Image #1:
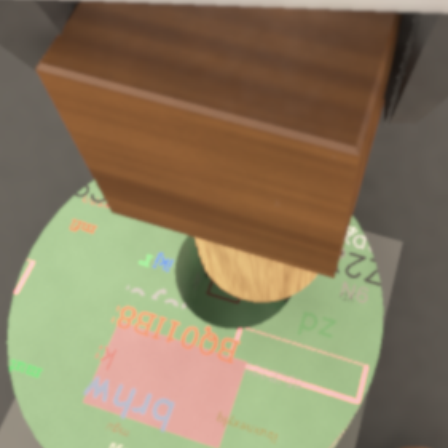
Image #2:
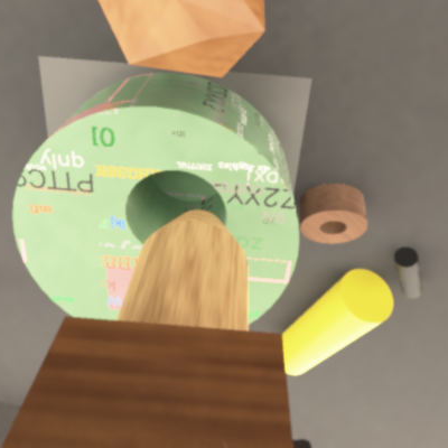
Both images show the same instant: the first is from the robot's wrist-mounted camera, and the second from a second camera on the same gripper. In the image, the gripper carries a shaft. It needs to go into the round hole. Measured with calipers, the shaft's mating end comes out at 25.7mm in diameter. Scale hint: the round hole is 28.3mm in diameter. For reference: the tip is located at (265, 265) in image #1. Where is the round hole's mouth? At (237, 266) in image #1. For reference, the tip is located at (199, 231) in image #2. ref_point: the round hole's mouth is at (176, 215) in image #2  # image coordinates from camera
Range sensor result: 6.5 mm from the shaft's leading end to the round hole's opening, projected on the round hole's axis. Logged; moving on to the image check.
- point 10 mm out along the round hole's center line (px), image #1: (234, 250)
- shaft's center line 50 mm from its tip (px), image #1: (258, 146)
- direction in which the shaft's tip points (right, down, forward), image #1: [-0.02, 0.51, 0.86]
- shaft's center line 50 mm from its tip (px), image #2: (171, 399)
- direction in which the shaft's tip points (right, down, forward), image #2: [0.04, -0.46, 0.89]
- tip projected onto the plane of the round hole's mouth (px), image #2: (201, 217)
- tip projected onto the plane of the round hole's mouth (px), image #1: (266, 275)
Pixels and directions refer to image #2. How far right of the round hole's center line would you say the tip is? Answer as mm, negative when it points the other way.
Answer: 7.0
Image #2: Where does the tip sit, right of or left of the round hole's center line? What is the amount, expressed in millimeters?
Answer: right, 7.0 mm
